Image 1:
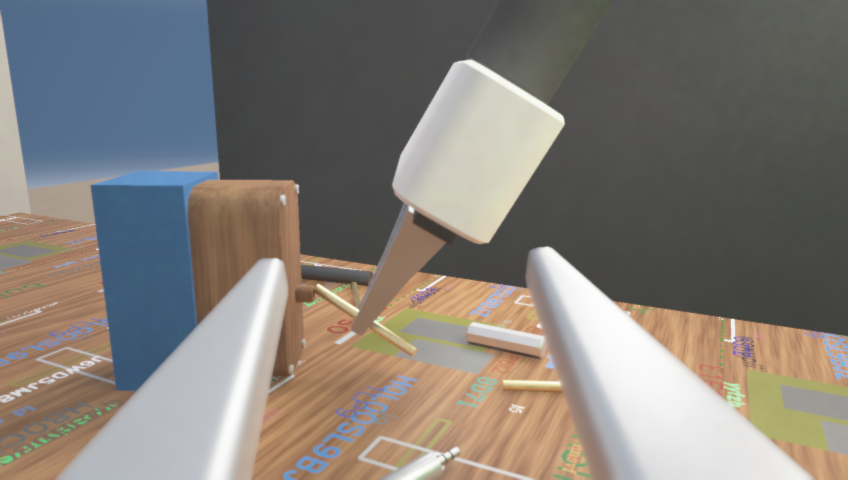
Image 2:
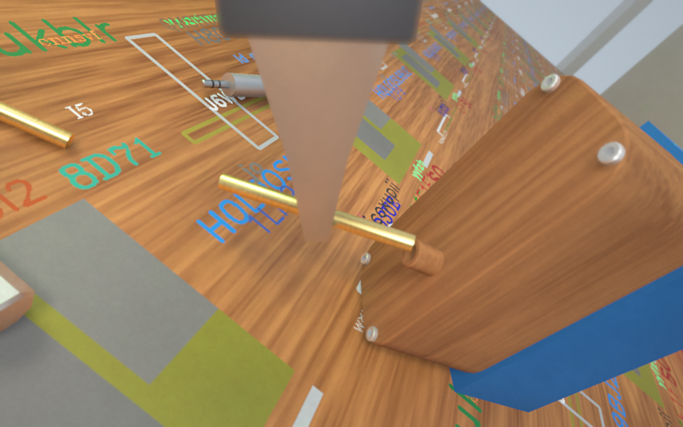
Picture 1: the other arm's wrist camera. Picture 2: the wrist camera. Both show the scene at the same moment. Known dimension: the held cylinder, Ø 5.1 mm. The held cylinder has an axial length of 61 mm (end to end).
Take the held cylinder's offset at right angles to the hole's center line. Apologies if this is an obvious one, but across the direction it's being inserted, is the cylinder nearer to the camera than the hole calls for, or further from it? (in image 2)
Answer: nearer
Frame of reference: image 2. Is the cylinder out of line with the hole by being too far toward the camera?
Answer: Yes
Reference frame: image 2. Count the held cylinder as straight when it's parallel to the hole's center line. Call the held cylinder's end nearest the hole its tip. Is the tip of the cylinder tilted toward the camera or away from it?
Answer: toward
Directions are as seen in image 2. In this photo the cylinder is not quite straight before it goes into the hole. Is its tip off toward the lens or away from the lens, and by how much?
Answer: Toward the lens, 33°
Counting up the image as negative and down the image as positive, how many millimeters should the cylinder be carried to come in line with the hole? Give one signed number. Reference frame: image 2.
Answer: +2.5 mm
